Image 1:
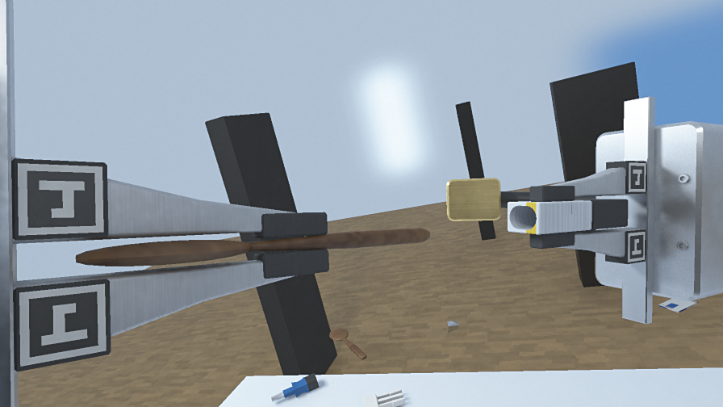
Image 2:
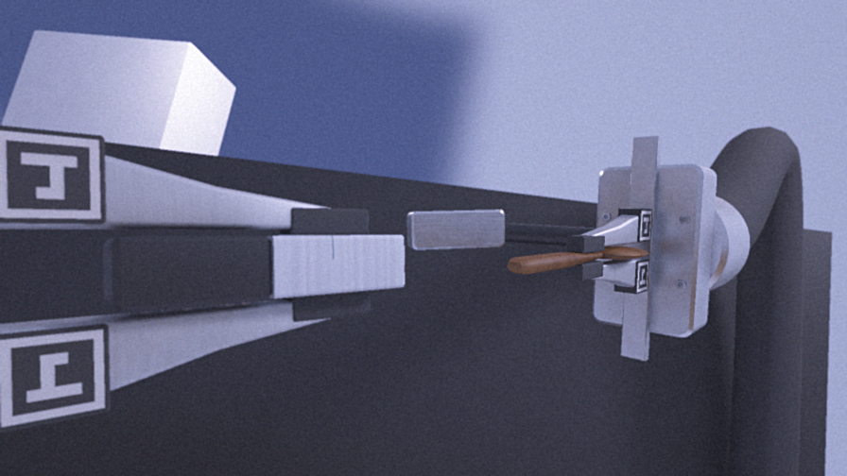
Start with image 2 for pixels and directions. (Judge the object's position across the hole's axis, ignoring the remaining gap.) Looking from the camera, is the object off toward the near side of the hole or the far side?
Far side

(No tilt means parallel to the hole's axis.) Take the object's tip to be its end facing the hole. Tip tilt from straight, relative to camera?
9° toward the camera.

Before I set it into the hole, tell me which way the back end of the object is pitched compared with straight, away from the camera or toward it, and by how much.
Away from the camera by 9°

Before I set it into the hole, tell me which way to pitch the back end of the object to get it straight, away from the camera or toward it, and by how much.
Toward the camera by 9°

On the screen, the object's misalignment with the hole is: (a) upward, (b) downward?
(b) downward

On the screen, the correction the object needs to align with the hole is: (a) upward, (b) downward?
(a) upward

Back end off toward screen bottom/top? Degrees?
Toward screen top, 2°

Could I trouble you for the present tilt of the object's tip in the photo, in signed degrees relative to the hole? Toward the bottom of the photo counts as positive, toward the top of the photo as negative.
+2°
